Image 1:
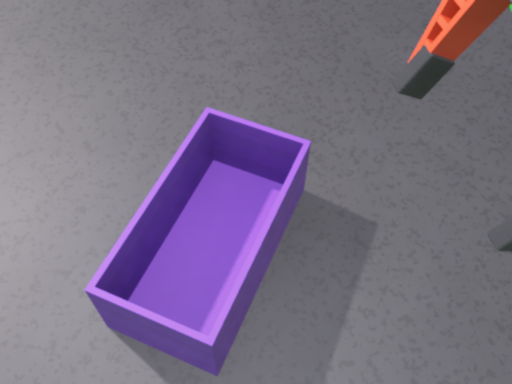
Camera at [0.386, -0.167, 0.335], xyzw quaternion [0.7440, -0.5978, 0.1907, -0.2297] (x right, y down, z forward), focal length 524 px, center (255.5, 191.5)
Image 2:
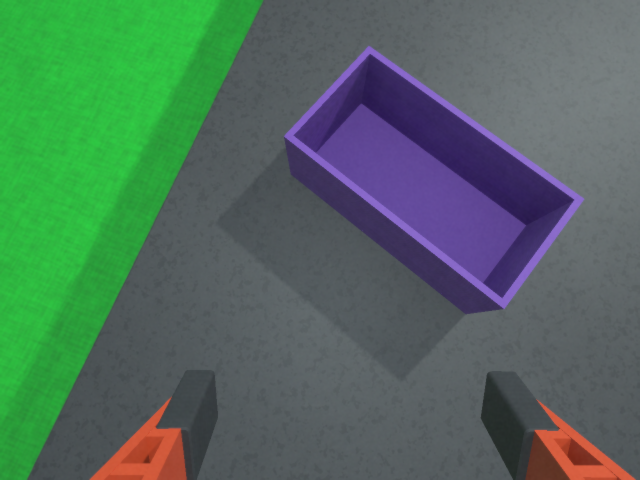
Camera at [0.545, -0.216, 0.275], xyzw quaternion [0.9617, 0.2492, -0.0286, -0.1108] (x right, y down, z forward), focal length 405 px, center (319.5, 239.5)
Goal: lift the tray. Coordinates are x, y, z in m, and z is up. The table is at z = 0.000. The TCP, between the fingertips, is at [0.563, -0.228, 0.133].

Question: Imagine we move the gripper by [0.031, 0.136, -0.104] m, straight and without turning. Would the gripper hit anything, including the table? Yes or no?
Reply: Yes

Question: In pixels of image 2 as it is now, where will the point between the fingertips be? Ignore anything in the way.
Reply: [481, 198]
